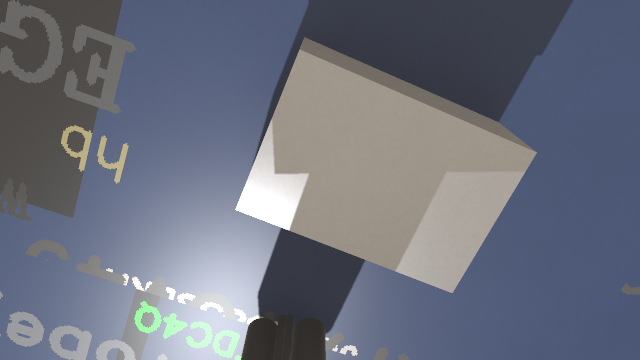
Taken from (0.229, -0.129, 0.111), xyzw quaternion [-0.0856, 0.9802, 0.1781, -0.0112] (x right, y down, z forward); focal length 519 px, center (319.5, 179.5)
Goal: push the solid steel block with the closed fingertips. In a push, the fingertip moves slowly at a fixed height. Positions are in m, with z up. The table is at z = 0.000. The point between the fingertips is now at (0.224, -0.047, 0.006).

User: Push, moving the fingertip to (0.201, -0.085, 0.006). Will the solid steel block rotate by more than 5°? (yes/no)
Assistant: yes
